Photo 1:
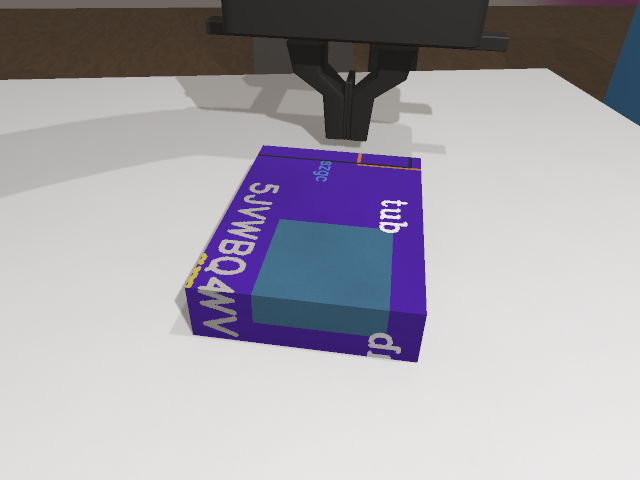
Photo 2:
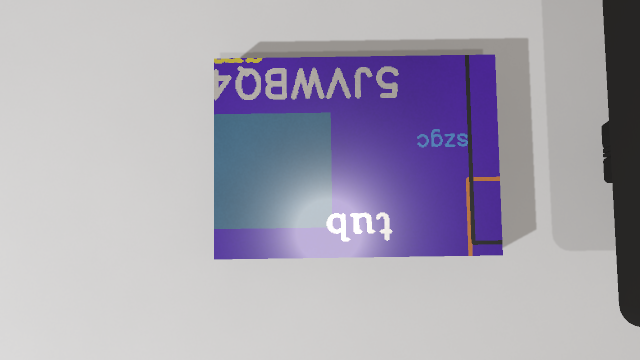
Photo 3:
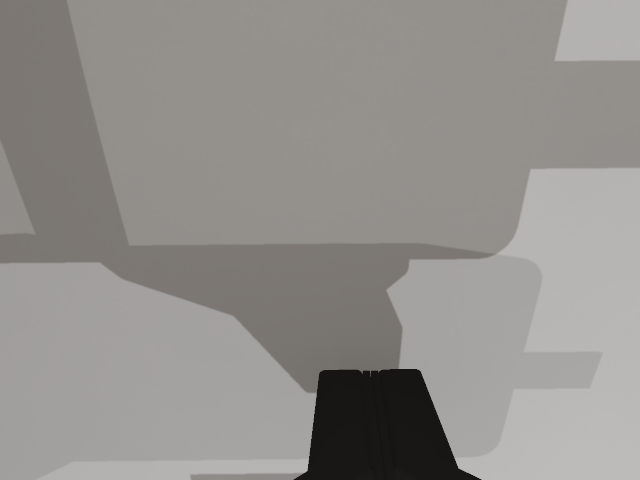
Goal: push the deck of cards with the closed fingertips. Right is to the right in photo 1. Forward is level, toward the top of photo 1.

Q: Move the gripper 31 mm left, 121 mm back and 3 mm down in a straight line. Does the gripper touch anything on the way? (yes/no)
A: yes
